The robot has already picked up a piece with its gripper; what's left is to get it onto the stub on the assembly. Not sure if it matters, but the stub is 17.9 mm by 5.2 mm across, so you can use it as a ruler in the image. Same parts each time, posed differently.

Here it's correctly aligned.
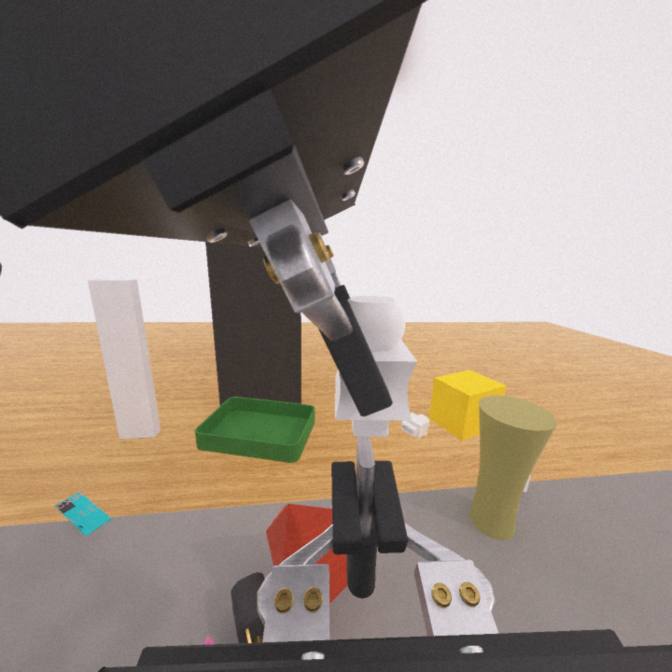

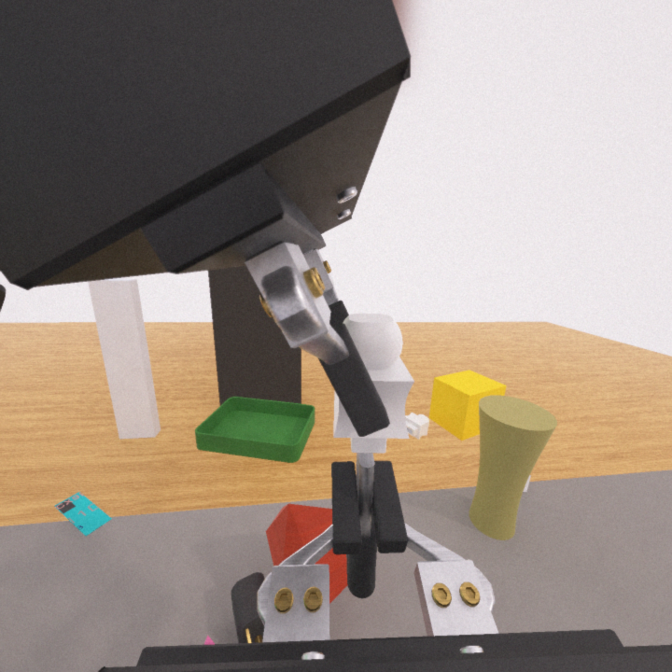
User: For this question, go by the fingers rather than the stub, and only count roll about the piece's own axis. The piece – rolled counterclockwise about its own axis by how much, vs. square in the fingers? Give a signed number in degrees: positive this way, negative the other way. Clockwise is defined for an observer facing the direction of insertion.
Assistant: 0.0
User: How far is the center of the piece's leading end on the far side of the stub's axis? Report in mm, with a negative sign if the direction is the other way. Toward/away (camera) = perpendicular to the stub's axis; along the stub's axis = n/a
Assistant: -0.3
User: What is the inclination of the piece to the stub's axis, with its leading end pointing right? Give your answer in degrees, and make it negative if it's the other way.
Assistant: 0.0
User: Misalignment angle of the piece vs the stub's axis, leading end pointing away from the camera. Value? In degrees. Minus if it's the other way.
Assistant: -0.1
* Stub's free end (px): (365, 450)
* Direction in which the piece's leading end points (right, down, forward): [-0.01, 0.96, 0.27]

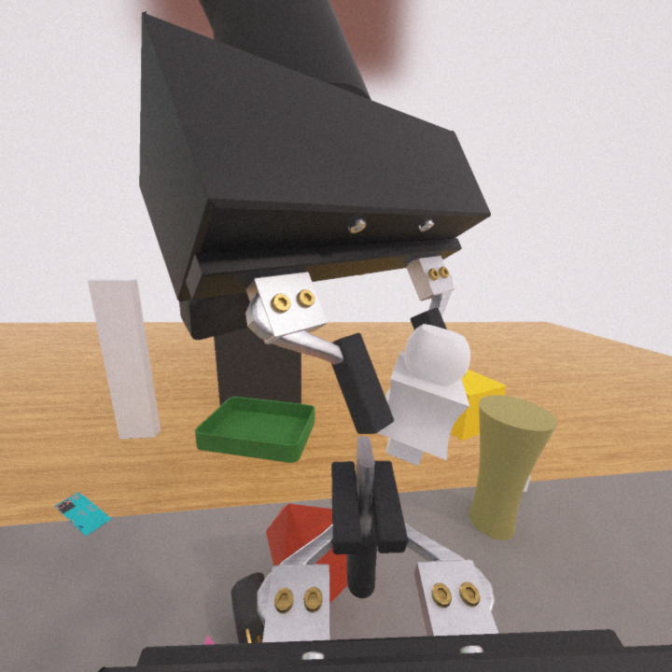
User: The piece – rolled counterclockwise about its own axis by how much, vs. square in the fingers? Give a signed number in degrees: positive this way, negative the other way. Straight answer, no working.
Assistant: 30.5
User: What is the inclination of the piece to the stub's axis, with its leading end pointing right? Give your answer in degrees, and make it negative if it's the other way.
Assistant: -12.8
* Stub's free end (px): (365, 450)
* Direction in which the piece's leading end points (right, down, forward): [-0.23, 0.93, 0.29]

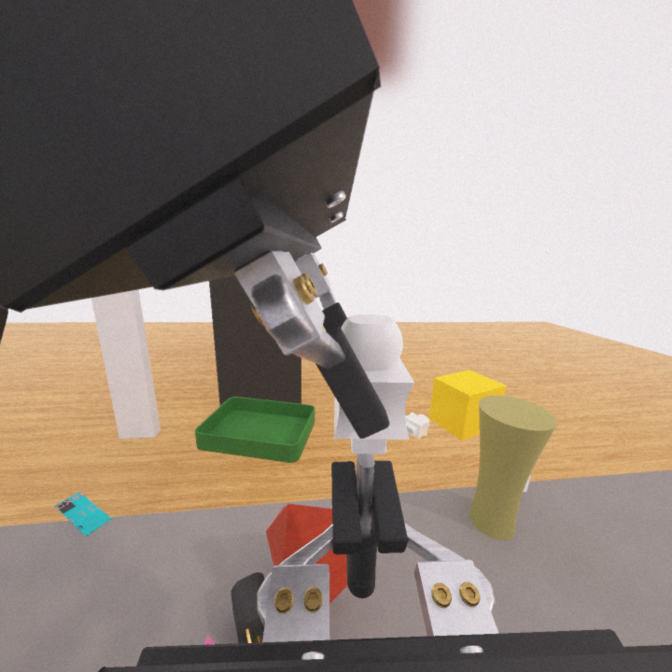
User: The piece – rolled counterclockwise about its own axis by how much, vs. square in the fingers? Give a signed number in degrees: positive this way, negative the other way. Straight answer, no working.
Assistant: 0.0
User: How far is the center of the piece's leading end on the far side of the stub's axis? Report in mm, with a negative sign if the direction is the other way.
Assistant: -0.1
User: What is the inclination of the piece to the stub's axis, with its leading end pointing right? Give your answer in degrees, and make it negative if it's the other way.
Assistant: 0.0
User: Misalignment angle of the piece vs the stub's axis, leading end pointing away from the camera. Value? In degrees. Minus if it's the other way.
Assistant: 0.0
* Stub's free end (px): (365, 450)
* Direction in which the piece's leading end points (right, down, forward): [-0.01, 0.96, 0.27]

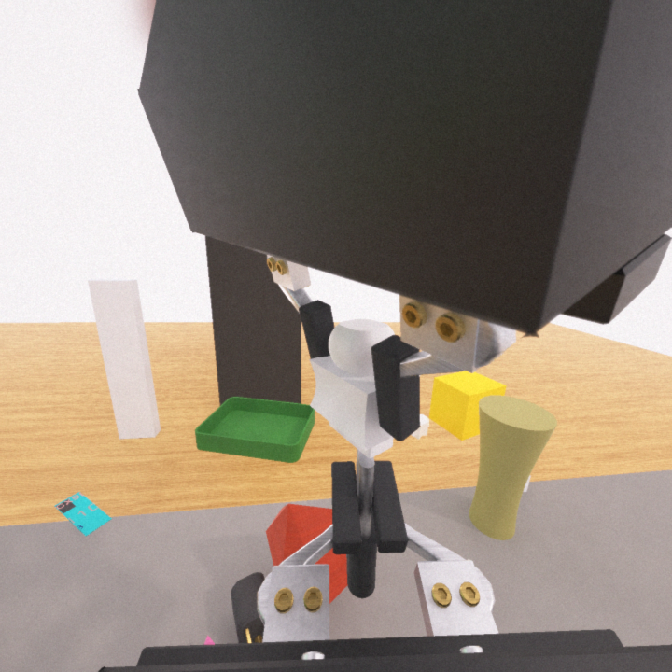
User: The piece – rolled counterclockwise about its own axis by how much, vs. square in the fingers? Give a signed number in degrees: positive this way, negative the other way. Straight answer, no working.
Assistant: 0.6
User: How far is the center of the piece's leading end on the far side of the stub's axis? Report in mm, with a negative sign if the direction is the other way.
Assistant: 0.8
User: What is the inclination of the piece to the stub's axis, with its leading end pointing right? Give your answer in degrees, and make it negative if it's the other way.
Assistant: -0.1
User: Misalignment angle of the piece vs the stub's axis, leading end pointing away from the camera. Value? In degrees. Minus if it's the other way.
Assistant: 0.9
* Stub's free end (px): (365, 450)
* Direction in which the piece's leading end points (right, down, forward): [-0.01, 0.96, 0.29]

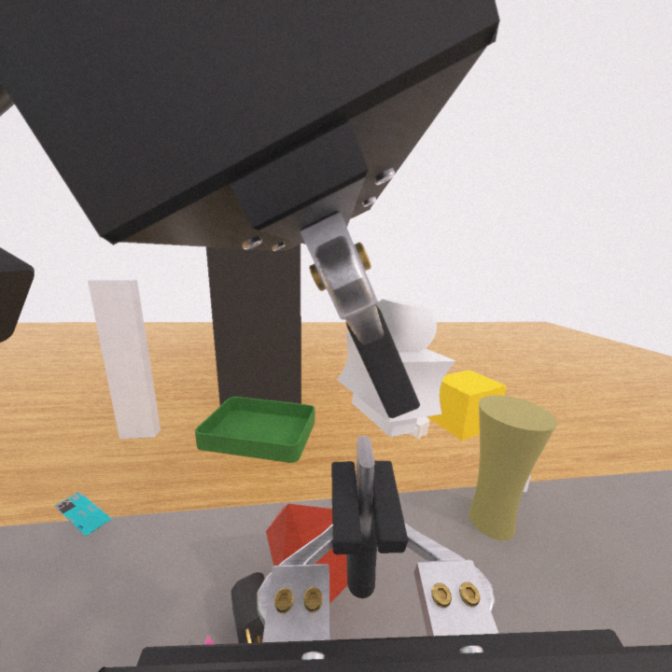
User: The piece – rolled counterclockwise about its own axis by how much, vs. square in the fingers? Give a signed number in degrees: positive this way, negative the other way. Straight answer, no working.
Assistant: 29.0
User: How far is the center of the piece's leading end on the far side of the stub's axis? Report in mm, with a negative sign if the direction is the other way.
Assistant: 2.9
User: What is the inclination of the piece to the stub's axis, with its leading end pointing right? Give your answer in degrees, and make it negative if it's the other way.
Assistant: -8.1
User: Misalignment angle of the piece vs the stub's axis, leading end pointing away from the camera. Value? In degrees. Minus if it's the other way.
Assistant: -4.3
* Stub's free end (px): (365, 450)
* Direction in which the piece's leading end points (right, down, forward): [-0.16, 0.96, 0.22]

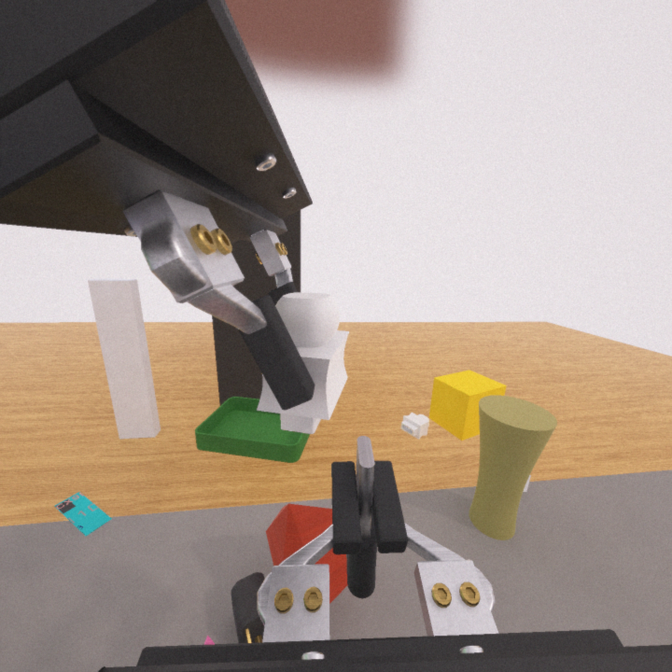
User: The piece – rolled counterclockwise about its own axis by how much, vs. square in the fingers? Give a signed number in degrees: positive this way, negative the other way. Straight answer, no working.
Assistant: -11.7
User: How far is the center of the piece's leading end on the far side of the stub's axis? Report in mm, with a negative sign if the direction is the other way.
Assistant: 0.2
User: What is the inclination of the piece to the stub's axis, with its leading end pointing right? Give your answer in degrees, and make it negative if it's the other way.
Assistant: -0.5
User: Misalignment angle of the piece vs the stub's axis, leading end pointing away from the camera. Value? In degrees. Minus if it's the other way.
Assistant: -0.3
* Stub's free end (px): (365, 450)
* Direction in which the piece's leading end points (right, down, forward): [-0.02, 0.96, 0.27]
